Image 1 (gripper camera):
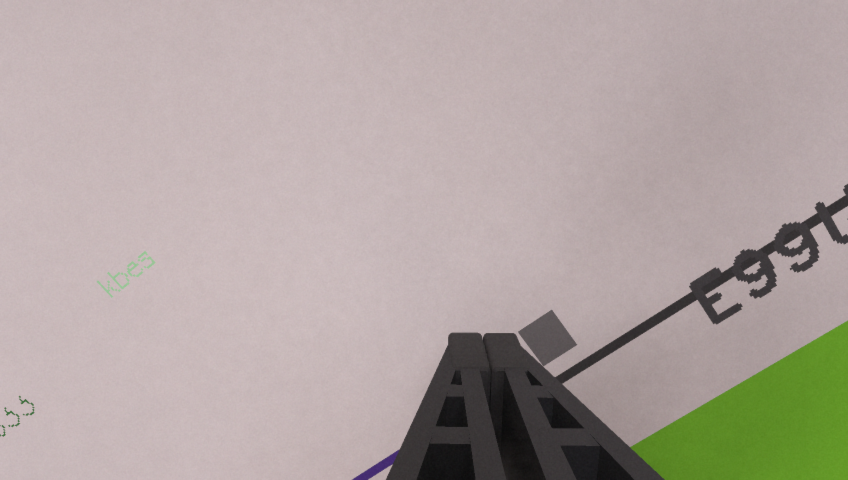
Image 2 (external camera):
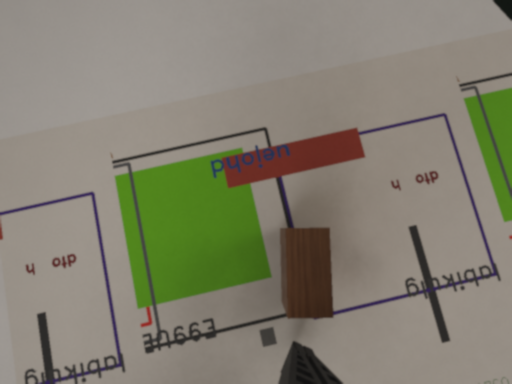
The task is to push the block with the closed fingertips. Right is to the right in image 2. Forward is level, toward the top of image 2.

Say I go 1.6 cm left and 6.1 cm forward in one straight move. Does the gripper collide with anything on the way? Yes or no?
Yes
